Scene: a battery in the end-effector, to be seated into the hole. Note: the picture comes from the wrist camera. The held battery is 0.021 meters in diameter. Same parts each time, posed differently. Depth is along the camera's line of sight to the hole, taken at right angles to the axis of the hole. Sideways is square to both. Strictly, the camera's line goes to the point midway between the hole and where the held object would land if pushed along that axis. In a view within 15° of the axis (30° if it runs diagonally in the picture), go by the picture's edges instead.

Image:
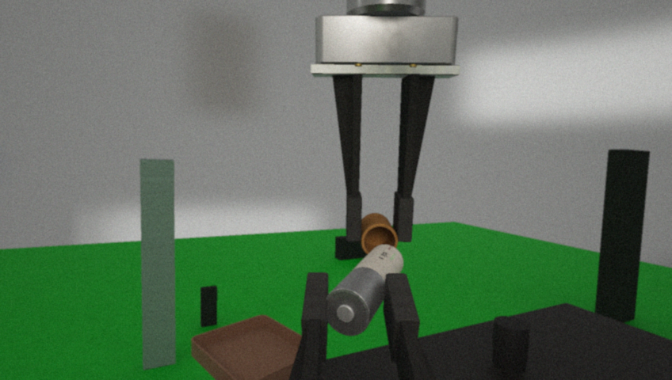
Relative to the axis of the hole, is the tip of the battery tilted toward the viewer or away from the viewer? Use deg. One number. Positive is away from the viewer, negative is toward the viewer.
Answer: 9
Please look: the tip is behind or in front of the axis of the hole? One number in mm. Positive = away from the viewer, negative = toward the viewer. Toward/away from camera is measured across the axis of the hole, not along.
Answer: 3.2
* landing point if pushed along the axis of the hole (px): (380, 246)
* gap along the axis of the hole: 28.9 mm

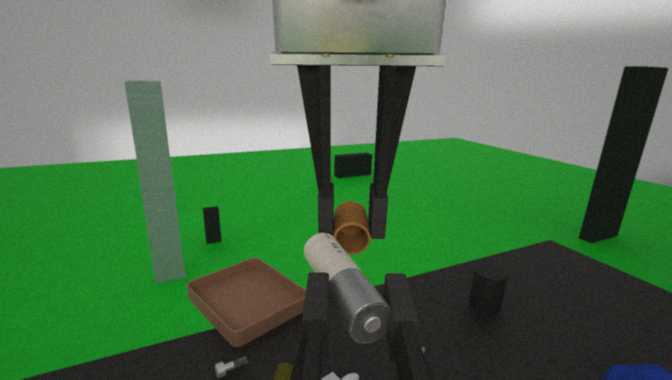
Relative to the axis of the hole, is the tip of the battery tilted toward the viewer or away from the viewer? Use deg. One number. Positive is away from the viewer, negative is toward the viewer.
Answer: 4
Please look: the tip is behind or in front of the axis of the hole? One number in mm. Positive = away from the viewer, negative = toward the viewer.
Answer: -7.2
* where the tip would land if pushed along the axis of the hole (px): (322, 229)
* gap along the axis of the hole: 22.8 mm

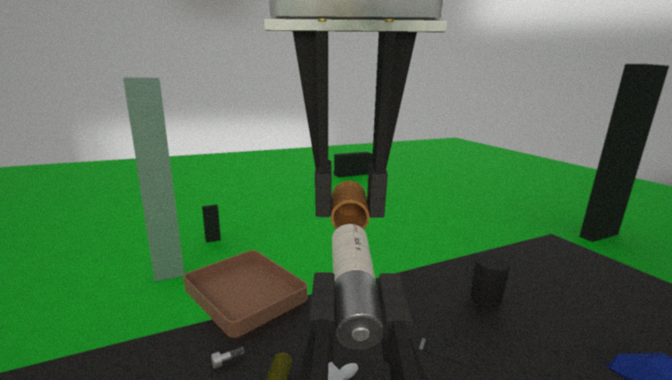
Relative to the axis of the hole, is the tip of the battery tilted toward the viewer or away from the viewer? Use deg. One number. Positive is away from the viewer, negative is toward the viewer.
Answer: -4
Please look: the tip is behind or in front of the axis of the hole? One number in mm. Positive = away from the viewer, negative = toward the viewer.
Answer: 3.9
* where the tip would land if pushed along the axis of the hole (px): (348, 223)
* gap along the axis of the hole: 19.2 mm

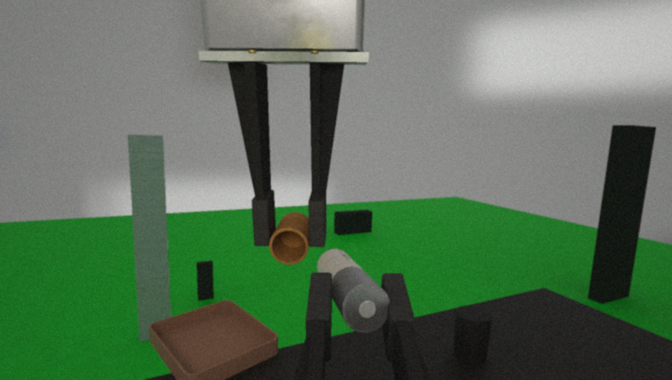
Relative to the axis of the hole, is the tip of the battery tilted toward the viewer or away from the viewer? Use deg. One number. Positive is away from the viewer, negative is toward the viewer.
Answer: 13
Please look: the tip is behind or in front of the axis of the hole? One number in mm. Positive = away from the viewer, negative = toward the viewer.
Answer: 2.7
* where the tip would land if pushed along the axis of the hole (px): (334, 260)
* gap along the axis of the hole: 7.7 mm

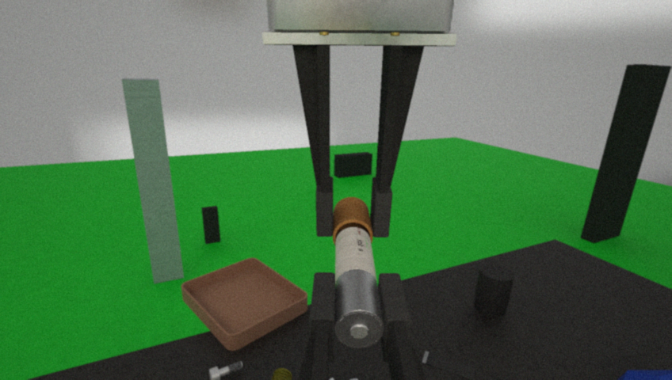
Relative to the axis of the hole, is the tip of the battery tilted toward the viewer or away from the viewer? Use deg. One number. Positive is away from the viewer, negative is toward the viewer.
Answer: 0
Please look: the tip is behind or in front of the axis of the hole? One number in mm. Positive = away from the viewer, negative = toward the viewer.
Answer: 0.0
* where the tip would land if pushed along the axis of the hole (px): (352, 237)
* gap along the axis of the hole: 5.0 mm

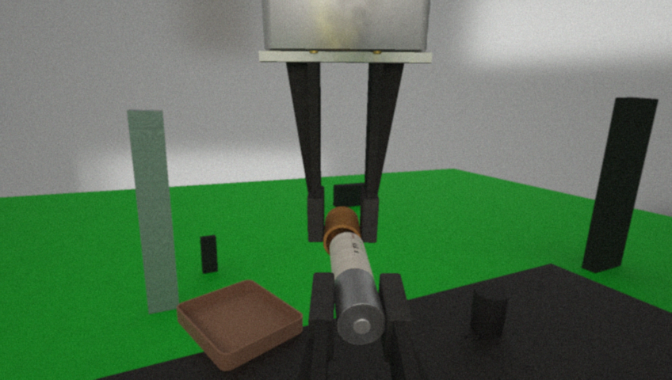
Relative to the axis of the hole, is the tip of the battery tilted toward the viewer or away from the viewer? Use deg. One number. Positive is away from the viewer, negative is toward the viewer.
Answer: 0
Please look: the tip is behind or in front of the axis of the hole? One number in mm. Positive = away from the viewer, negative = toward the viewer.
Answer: -3.4
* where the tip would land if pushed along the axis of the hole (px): (346, 238)
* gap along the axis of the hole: 13.4 mm
